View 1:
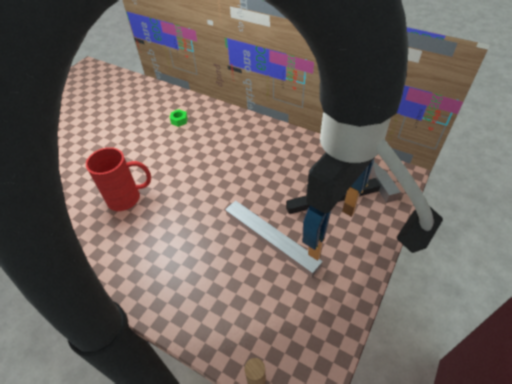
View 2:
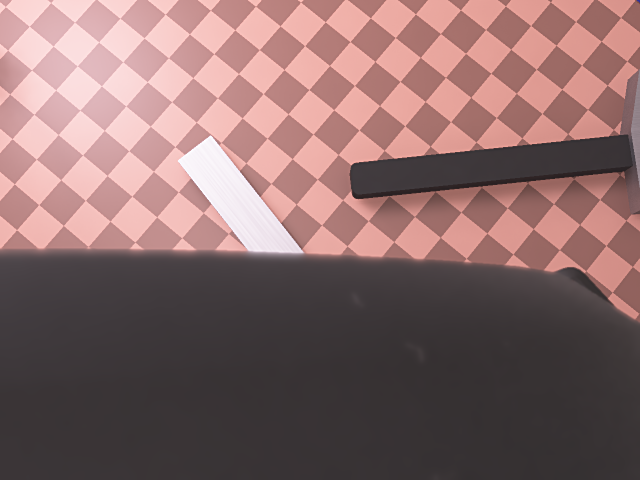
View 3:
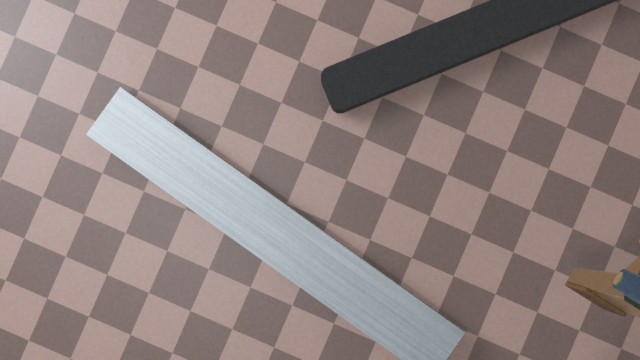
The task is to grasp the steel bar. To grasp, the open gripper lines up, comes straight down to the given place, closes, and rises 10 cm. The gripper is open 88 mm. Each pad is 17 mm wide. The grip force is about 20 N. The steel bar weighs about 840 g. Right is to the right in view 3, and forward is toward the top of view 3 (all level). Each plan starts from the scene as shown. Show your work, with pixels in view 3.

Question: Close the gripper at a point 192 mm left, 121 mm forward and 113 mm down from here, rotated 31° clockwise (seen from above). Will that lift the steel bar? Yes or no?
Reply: Open fingertips: [7, 146] and [164, 66]
Their height above the table: 6 mm
Way in: clear.
The fingers overlap it by 12 mm from their tips.
They only catch its edge, so the first finger pushes it aside.
Answer: No

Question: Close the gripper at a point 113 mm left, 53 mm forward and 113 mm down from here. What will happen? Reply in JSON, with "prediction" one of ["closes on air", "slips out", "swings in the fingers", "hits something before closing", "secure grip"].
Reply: Open fingertips: [196, 315] and [289, 166]
Their height above the table: 6 mm
Way in: clear.
The fingers overlap it by 13 mm from their tips.
Width at the pads: 28 mm
Once gripped, the pads press on it head-on.
Weight: about 840 g
Center of mass: [276, 232], 12 mm horizontally from the middle of where it's gripped
The pads can hold that.
Answer: {"prediction": "secure grip"}

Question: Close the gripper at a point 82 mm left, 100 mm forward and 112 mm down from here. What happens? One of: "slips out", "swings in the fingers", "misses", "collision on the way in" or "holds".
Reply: Open fingertips: [258, 222] and [351, 73]
Their height above the table: 7 mm
Way in: a finger hits the hammer at [339, 61].
Answer: collision on the way in

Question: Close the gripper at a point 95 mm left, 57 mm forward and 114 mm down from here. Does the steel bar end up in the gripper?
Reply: Open fingertips: [231, 307] and [325, 158]
Their height above the table: 5 mm
Way in: clear.
The fingers overlap it by 13 mm from their tips.
Width at the pads: 28 mm
Once gripped, the pads press on it head-on.
Weight: about 840 g
Center of mass: [276, 232], 1 mm horizontally from the middle of where it's gripped
The pads can hold that.
Answer: Yes

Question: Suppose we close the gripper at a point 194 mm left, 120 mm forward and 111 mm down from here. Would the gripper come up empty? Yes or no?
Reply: Open fingertips: [32, 181] and [127, 32]
Their height above the table: 8 mm
Way in: clear.
Between the pads: nothing. They close 4 mm to the side of it.
Answer: Yes

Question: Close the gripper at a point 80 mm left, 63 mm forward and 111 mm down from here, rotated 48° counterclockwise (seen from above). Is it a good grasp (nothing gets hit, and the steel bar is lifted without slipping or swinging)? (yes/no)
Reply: Open fingertips: [285, 136] and [333, 306]
Their height above the table: 9 mm
Way in: a finger hits the steel bar at [331, 309].
Answer: no
